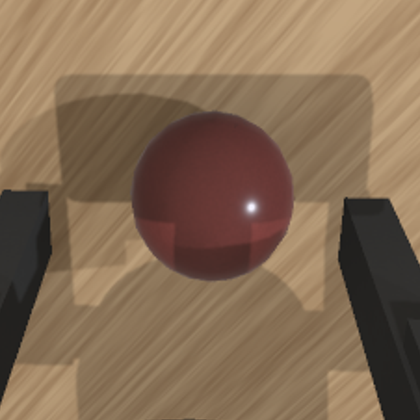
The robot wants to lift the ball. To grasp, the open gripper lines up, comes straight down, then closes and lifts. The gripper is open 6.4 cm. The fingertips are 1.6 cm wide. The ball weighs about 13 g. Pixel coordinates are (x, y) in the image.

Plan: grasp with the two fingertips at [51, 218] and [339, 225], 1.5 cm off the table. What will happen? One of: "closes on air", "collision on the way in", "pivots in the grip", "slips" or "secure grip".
secure grip
